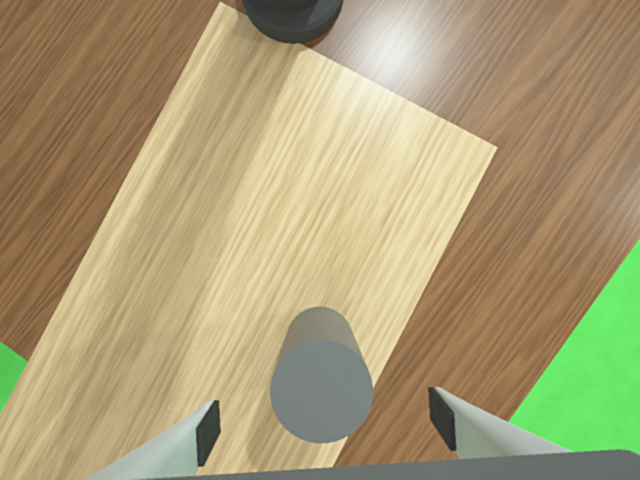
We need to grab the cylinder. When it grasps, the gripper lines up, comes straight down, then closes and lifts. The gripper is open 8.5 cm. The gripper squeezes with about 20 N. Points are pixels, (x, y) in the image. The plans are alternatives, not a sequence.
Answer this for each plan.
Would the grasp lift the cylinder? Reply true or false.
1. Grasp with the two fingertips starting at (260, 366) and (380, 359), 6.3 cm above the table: true
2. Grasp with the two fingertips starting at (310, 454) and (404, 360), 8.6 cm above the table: false
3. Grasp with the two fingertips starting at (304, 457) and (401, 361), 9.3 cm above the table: false
